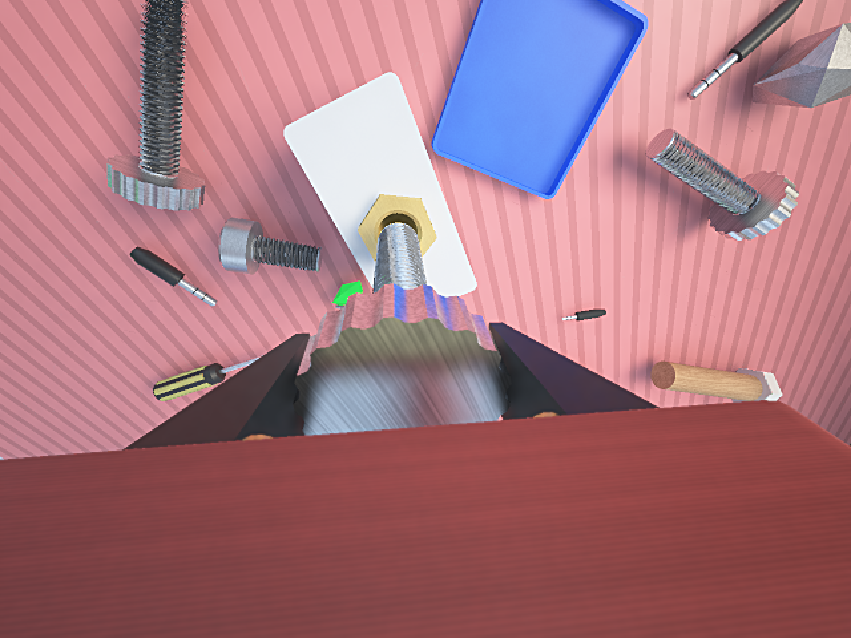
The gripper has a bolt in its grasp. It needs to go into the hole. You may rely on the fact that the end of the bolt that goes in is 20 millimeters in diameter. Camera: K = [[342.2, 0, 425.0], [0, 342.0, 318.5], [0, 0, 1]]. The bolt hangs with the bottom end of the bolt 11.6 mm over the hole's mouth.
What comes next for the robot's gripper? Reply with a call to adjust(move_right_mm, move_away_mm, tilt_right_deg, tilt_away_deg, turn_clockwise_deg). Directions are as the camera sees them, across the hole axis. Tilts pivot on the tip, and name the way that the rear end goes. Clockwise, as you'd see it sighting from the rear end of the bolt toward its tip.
adjust(0.0, 0.0, 0, 0, 0)
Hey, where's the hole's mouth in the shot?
[398, 234]
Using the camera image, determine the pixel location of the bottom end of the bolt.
[398, 242]
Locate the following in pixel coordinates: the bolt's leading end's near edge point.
[397, 223]
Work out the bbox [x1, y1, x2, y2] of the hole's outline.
[378, 214, 417, 253]
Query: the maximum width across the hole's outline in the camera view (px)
40 px
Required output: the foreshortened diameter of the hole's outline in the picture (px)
39 px
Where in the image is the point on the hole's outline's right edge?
[418, 233]
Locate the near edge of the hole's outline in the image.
[397, 214]
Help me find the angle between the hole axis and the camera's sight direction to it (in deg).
19 deg
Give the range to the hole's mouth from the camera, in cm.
17.9 cm
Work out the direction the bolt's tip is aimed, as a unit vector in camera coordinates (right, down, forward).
[-0.08, -0.54, 0.84]
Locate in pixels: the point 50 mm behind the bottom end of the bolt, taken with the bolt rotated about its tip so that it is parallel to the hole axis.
[400, 292]
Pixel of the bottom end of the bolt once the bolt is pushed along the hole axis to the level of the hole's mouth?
[398, 234]
